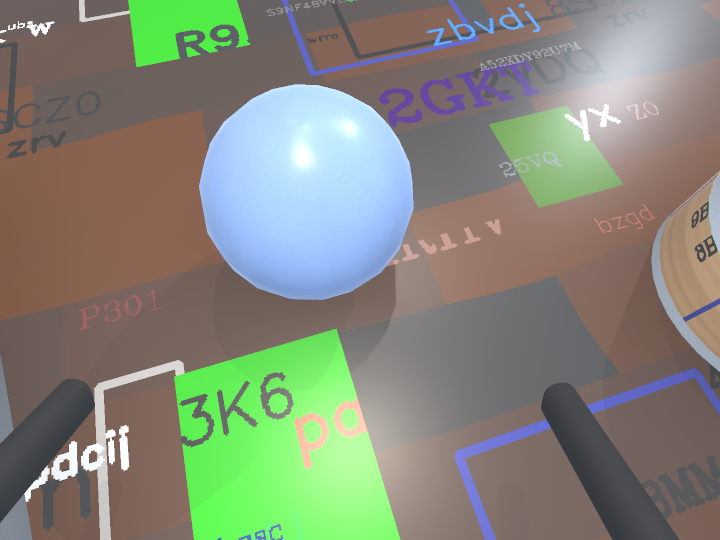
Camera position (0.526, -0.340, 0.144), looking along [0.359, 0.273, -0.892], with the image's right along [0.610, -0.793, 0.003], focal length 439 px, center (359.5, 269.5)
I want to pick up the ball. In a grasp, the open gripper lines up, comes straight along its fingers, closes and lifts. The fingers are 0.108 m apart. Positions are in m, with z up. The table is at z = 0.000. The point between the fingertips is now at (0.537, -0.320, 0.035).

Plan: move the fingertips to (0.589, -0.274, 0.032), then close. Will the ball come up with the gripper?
Yes
